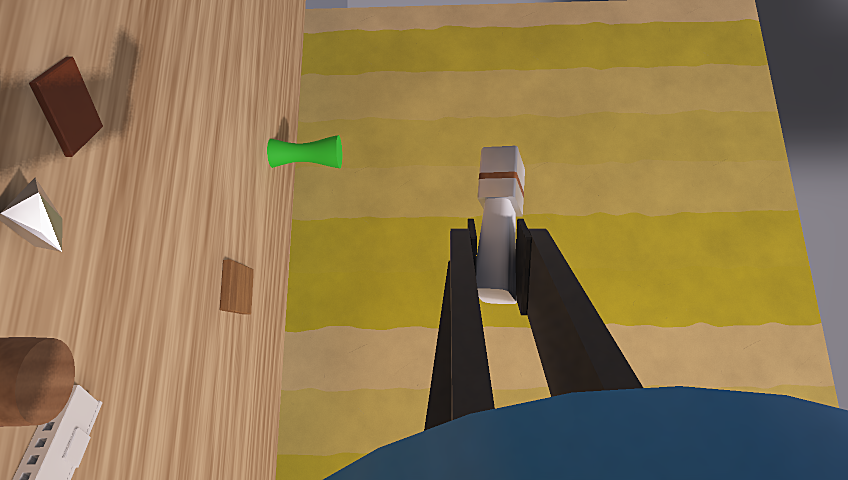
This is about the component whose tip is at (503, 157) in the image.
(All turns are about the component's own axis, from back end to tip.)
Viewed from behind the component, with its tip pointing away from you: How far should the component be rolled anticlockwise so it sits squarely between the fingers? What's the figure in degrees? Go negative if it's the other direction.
-16

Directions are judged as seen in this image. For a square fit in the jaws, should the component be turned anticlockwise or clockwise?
clockwise

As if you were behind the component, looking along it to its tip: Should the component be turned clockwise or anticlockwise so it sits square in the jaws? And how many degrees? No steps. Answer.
16° clockwise
